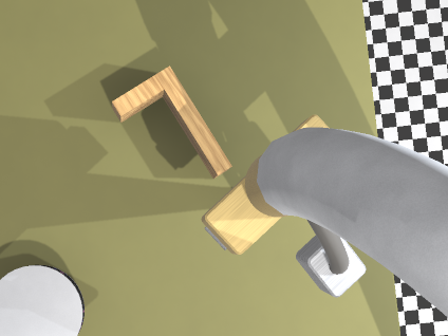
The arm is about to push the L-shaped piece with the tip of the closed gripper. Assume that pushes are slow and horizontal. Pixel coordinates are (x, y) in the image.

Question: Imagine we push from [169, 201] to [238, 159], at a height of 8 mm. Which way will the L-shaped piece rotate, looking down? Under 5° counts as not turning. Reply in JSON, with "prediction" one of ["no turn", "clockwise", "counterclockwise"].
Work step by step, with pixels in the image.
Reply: In the image, it goes mostly right.
The center of mass is at [175, 116].
The push's line passes below the center of mass.
Pushing right, below the center of mass, turns it counterclockwise.
Answer: {"prediction": "counterclockwise"}
